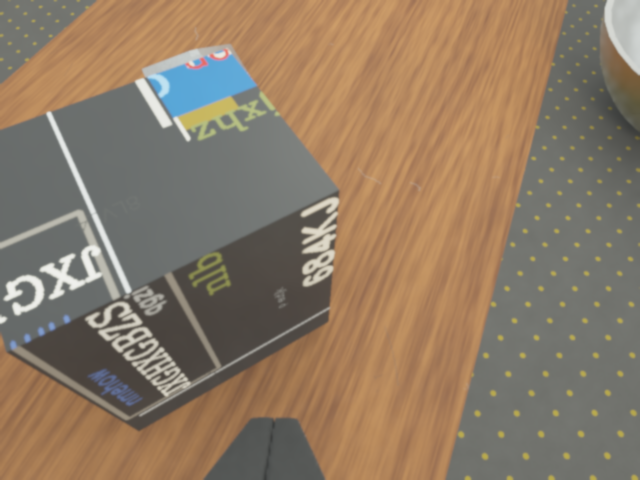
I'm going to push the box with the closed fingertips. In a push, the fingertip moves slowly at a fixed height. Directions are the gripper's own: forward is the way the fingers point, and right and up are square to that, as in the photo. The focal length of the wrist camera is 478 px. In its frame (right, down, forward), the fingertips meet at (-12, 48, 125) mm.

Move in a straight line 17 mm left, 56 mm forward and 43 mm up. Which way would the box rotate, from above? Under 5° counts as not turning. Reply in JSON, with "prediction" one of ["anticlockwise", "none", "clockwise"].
{"prediction": "anticlockwise"}
